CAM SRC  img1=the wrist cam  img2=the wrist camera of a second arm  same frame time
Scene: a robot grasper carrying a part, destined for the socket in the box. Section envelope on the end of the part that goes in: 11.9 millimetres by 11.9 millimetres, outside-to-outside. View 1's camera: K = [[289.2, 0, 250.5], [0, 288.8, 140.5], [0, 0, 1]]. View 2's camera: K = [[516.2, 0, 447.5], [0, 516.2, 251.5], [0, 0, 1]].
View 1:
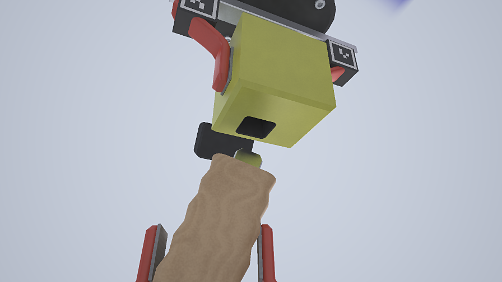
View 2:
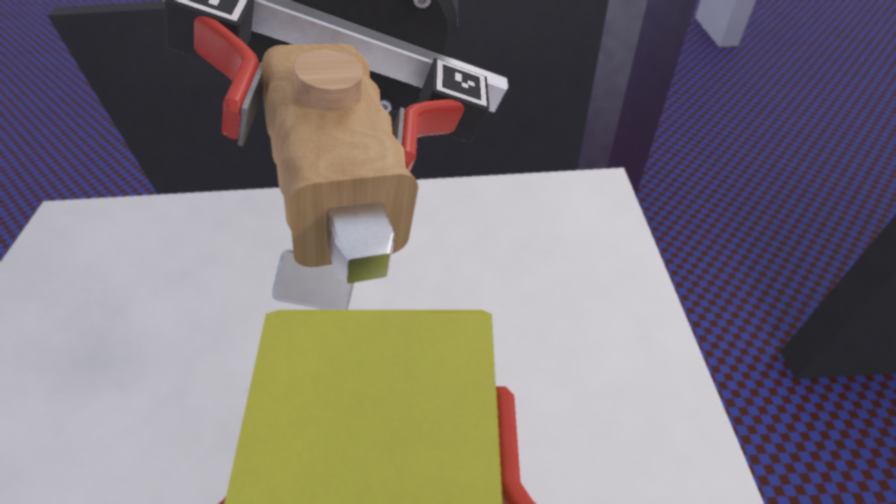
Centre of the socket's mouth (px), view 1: [255, 128]
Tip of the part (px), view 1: [249, 156]
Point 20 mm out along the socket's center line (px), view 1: [254, 170]
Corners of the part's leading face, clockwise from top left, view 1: [242, 147], [260, 155], [256, 165], [238, 157]
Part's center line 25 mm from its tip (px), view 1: [228, 207]
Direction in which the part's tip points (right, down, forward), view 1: [0.31, -0.74, 0.60]
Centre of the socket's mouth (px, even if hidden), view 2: [367, 331]
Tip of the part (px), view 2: [368, 268]
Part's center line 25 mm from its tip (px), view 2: [341, 181]
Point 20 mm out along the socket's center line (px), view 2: [375, 249]
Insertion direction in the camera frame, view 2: [0.00, 0.83, -0.55]
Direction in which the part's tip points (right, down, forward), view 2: [0.32, 0.78, -0.54]
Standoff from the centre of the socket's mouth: 0.0107 m
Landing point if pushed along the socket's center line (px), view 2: [363, 316]
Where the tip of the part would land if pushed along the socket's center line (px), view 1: [249, 135]
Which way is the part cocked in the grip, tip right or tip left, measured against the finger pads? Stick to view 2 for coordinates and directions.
Right
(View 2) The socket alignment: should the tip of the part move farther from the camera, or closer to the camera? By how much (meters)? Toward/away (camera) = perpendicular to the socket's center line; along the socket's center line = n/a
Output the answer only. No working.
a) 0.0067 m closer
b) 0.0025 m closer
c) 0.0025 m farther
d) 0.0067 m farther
d
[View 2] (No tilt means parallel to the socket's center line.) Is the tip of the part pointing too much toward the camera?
Yes
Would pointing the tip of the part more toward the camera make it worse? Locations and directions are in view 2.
Yes
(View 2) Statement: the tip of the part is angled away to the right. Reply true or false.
true
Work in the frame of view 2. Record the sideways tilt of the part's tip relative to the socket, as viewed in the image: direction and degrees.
Right, 18.4°
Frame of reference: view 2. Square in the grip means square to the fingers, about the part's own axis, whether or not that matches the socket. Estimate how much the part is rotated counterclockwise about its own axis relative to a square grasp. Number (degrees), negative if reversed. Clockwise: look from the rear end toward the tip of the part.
-12.0
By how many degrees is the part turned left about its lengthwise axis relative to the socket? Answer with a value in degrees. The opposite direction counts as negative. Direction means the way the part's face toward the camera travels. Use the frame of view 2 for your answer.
-10.9
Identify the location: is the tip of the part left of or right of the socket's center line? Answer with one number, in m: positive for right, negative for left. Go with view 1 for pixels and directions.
-0.0024
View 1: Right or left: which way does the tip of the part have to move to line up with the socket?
Right
